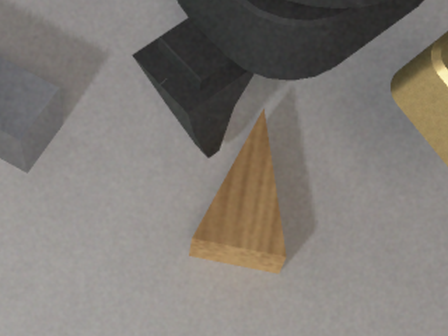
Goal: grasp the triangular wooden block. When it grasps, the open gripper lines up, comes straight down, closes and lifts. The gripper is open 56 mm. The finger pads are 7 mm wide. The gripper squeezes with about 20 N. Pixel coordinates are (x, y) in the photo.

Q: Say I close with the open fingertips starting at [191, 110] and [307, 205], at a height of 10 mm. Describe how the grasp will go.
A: It's held firmly, and lifts cleanly.
